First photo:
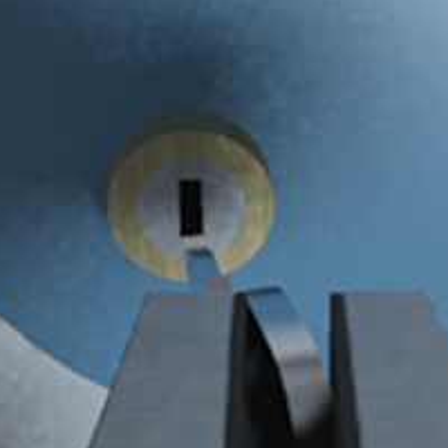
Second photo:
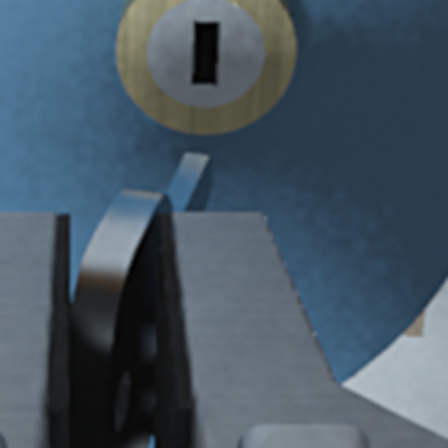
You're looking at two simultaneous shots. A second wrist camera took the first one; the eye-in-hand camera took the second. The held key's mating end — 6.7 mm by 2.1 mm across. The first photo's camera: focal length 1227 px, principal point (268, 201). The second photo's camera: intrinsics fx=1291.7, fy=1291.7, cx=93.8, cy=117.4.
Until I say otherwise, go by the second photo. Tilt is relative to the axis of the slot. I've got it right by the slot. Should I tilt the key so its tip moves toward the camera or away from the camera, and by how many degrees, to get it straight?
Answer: Tip toward the camera, 2°

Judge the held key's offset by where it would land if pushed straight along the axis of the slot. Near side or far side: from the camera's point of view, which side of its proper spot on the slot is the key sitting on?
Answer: Far side

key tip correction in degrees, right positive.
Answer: -12

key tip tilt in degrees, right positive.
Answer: 12

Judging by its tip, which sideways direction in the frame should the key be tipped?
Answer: Left

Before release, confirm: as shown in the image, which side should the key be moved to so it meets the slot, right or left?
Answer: Right
